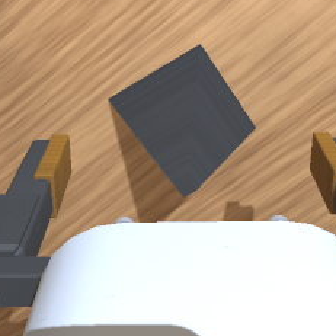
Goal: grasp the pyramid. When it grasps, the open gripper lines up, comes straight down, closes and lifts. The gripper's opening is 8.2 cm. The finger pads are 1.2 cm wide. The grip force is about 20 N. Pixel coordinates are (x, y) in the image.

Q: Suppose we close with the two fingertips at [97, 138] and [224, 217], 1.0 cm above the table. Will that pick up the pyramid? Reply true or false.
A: false
